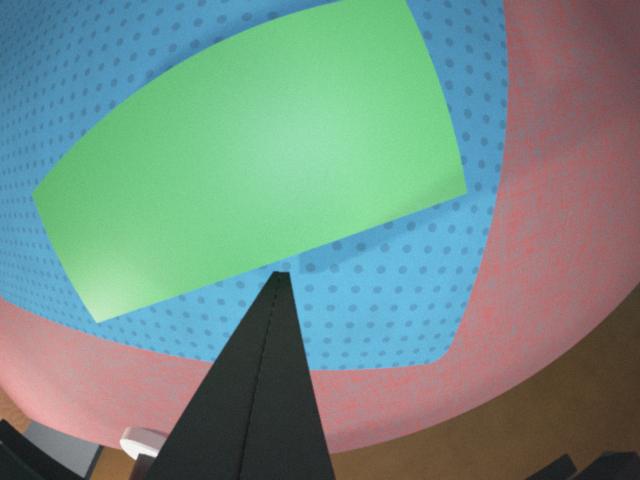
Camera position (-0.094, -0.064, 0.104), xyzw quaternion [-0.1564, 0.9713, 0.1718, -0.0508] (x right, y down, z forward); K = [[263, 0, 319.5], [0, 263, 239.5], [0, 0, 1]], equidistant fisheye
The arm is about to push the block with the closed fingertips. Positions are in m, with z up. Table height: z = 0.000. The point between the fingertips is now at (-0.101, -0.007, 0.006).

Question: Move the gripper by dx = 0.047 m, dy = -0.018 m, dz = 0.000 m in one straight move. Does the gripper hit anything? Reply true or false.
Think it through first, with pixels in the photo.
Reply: Path of the gripper's tip: (282, 282) to (185, 212)
Height above the table: 0.006 m to 0.006 m
After 0.013 m, a finger hits the block at (219, 279).
Answer: true

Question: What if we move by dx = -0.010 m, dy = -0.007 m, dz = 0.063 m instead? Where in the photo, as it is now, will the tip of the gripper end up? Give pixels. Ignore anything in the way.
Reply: (311, 402)

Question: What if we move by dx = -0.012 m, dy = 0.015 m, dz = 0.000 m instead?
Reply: (298, 316)

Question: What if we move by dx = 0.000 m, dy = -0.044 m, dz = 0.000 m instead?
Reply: (313, 184)

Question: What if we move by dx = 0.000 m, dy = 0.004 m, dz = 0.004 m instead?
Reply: (279, 294)
